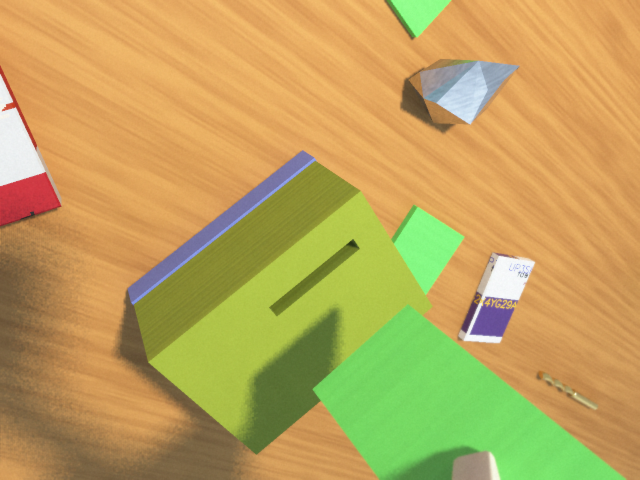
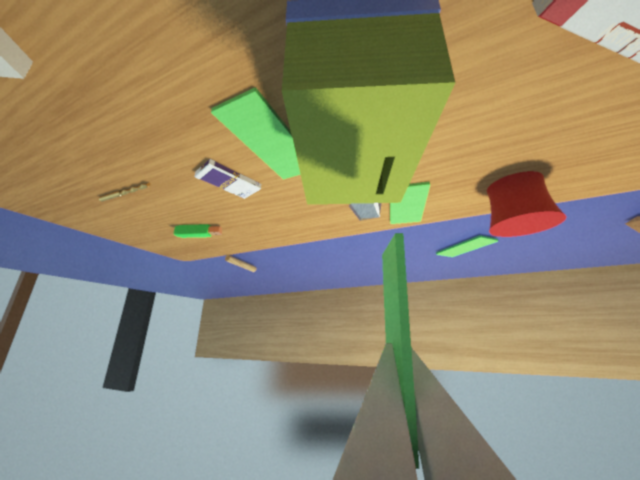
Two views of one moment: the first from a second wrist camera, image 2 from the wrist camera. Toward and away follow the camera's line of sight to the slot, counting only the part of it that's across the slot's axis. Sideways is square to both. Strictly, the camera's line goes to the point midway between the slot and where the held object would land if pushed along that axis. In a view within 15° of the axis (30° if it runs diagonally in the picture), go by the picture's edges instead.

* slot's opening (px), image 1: (315,277)
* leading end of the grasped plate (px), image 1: (363,349)
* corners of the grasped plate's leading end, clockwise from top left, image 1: (312,388), (407,303), (412,311), (318,395)
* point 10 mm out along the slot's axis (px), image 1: (329,293)
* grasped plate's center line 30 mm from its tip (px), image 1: (441,430)
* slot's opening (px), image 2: (384,177)
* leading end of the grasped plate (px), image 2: (391,245)
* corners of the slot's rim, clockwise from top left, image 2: (385,156), (395,156), (383,194), (375,194)
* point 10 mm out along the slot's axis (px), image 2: (385,196)
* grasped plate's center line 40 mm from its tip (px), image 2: (396,347)
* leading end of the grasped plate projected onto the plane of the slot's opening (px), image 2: (385,174)
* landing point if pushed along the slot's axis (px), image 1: (307,284)
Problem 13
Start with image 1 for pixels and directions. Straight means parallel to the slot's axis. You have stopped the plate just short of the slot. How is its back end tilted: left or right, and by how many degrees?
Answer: Right, 2.5°
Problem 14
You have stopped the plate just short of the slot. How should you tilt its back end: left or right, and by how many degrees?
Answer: Left, 2.5°
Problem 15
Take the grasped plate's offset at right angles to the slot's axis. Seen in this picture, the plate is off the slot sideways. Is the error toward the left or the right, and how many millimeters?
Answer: Toward the left, 3 mm
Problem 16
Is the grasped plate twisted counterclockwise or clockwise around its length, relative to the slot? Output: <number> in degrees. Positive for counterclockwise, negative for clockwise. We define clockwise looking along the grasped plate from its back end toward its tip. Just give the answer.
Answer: 0.0
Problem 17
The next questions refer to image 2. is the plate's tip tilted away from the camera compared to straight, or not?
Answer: no
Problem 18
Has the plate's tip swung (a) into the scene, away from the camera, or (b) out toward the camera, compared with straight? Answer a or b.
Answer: b
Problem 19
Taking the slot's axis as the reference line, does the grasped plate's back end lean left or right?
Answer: left
